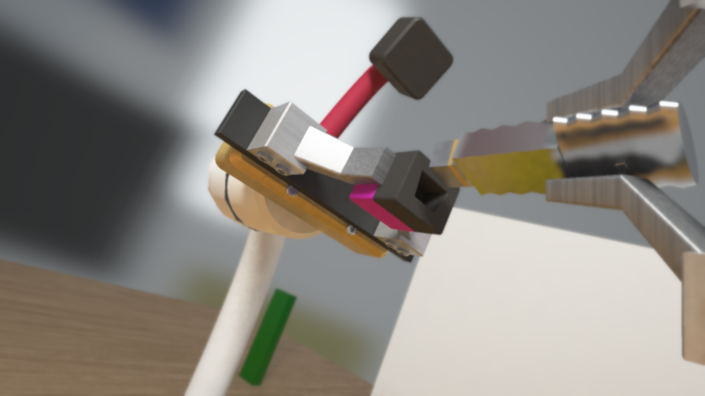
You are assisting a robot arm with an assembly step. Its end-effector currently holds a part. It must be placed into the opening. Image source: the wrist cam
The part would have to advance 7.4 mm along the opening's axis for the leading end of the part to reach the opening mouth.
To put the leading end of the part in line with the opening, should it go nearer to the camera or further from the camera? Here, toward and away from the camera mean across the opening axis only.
Further

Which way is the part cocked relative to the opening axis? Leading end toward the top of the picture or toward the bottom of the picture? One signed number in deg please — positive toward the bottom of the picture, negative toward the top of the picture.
1.8

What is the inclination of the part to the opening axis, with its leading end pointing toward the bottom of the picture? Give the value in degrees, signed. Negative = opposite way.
1.8

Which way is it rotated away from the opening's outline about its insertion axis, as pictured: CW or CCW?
CW

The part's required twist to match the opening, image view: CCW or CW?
CCW

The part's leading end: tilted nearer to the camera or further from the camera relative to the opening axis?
Nearer

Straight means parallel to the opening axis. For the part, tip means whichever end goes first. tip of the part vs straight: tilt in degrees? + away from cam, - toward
-6.3°

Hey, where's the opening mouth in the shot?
(430, 193)

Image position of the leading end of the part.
(441, 166)

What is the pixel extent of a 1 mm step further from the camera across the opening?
2.2

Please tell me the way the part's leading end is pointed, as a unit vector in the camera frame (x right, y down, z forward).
[-0.66, 0.01, 0.75]

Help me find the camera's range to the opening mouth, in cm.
12.9 cm

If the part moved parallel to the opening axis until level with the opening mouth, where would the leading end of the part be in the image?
(423, 167)
